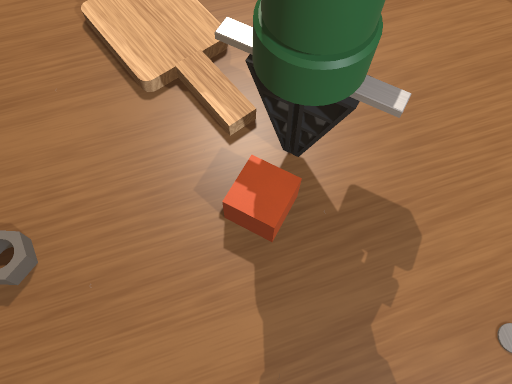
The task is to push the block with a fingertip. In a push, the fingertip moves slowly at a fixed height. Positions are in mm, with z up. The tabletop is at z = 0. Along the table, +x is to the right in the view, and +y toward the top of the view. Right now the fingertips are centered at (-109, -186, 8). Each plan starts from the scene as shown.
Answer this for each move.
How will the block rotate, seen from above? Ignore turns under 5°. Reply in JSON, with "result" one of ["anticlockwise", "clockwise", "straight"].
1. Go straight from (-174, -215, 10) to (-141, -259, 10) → {"result": "anticlockwise"}
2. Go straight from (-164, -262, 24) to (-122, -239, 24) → {"result": "anticlockwise"}
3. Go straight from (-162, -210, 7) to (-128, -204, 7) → {"result": "clockwise"}
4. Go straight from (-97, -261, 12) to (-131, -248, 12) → {"result": "clockwise"}
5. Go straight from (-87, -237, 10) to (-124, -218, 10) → {"result": "anticlockwise"}
